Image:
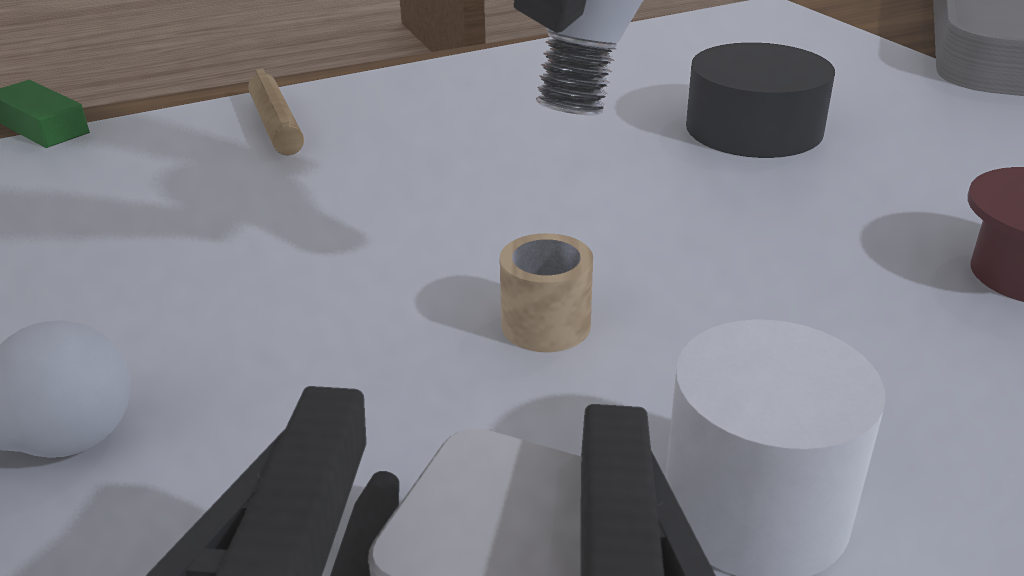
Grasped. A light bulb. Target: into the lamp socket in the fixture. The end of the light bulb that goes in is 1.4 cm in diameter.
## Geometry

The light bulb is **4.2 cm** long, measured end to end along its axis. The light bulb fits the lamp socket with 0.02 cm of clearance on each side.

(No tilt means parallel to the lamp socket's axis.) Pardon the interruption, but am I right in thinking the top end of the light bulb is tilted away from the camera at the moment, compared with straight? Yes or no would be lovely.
Yes

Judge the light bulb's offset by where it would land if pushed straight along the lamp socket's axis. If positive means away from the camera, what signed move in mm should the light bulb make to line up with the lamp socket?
-6 mm

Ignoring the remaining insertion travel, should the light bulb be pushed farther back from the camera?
No.

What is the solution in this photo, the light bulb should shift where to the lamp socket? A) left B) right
A

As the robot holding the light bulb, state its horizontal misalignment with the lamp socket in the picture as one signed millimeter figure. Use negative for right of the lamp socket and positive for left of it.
-4 mm

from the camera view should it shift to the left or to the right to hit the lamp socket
to the left

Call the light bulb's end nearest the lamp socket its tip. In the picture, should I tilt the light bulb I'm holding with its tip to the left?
No
